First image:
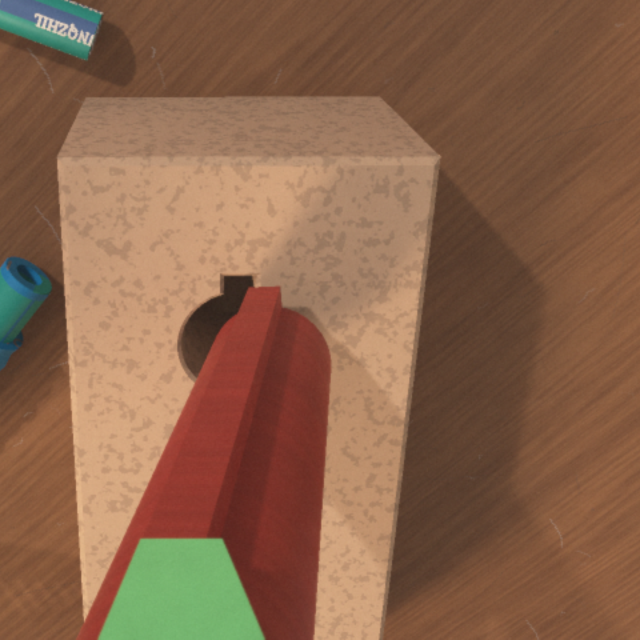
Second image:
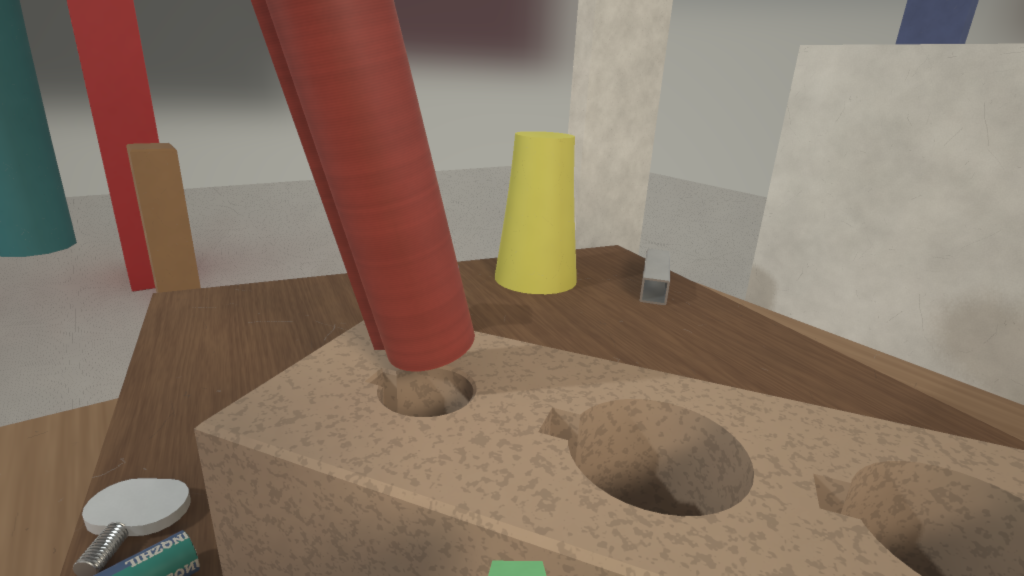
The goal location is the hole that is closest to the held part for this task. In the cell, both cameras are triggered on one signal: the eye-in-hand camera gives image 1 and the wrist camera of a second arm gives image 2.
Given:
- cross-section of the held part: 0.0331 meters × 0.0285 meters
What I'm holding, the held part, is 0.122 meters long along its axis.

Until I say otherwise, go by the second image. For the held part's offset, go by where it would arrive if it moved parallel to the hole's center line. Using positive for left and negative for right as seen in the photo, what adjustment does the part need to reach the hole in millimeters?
+1.3 mm
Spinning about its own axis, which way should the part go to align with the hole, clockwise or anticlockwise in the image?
It should go clockwise.
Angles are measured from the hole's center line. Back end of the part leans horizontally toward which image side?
Left
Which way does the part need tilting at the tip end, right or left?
Left
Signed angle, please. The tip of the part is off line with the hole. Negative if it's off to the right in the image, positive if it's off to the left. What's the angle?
-13.2°
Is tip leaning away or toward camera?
away
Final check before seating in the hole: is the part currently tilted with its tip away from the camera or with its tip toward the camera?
It is tilted with its tip 5.5° away from the camera.
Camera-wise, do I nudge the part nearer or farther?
nearer
